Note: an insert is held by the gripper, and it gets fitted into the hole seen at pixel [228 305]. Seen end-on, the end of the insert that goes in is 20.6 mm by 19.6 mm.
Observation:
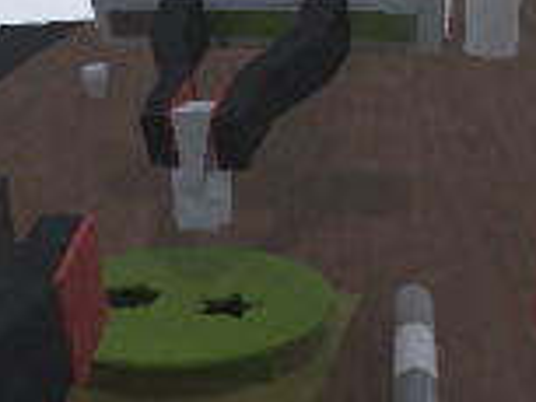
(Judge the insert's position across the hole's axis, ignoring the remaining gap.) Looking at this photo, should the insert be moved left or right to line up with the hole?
It should be moved right.
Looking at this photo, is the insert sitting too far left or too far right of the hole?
It's sitting too far left.
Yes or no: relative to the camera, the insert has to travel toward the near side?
Yes
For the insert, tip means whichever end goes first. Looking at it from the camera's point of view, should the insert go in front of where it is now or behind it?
front
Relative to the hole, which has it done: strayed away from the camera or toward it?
away
